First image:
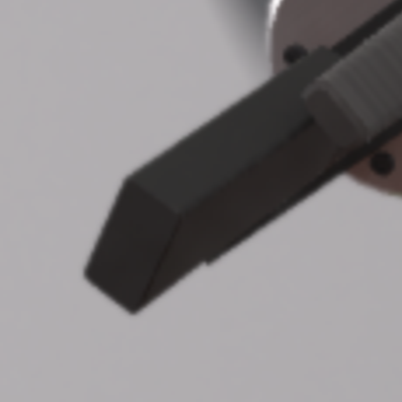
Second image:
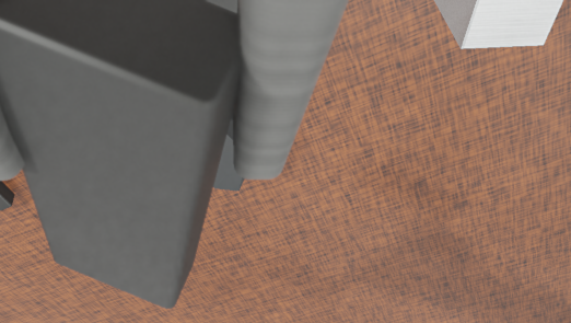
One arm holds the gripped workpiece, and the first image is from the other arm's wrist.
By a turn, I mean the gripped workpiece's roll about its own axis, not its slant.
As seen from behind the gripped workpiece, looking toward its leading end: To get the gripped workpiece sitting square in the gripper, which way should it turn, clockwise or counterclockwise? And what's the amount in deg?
Counterclockwise, 22 degrees
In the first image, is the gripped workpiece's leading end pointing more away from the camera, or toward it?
Toward
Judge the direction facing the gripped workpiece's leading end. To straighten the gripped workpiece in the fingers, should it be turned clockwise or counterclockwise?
Clockwise
